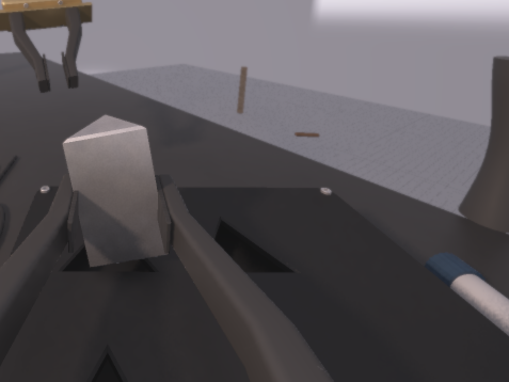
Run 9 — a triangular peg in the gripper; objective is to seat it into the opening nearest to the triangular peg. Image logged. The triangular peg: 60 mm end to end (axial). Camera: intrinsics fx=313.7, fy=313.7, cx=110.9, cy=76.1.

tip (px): (128, 247)
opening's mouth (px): (108, 249)
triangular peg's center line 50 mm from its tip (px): (108, 147)
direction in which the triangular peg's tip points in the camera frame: [0.19, 0.97, 0.15]
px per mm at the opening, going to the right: 2.1
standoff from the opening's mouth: 4 mm
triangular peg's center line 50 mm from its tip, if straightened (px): (130, 147)
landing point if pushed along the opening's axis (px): (128, 254)
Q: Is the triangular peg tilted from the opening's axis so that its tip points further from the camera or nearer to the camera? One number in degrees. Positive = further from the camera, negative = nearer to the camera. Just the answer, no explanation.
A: -3
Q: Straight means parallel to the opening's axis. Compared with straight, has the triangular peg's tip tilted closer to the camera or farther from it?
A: Closer to the camera.
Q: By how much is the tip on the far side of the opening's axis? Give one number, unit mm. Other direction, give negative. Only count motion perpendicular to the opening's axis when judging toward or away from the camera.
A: -3
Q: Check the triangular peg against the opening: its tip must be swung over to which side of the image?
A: Left
